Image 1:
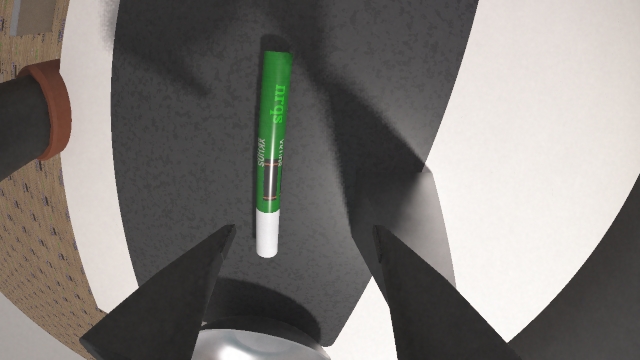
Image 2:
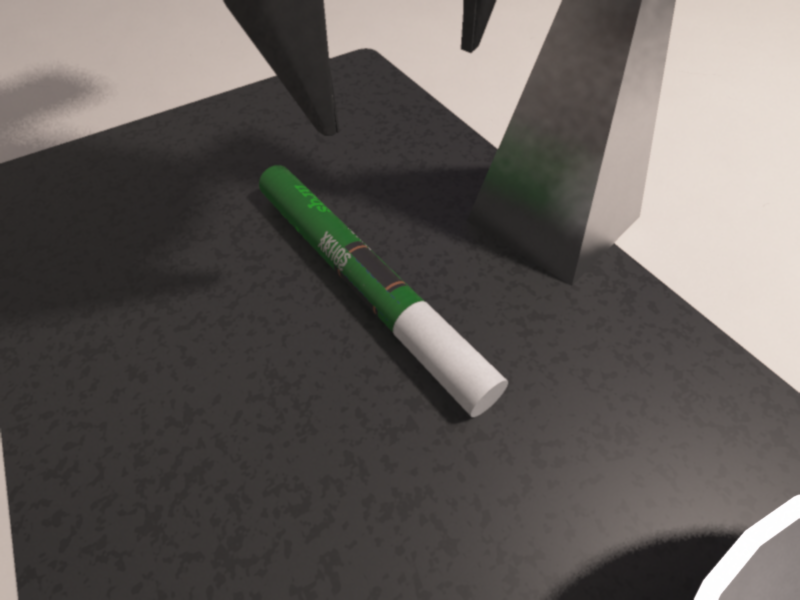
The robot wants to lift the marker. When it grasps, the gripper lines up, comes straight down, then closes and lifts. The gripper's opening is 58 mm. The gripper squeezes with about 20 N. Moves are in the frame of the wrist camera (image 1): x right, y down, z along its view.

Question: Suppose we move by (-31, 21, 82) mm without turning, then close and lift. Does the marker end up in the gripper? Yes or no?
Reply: Yes

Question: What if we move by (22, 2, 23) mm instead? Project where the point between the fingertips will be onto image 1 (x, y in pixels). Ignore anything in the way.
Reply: (349, 224)

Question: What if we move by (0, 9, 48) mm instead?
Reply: (307, 229)

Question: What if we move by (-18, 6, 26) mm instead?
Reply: (271, 231)

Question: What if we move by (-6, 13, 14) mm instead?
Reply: (293, 250)
